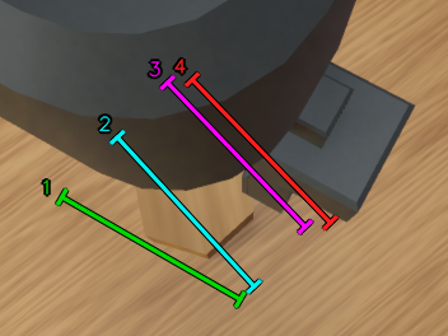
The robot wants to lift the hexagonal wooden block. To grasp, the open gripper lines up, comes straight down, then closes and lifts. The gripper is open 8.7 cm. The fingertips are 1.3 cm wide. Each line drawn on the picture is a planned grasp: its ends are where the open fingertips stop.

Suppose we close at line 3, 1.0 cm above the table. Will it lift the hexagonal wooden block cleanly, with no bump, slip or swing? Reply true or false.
false
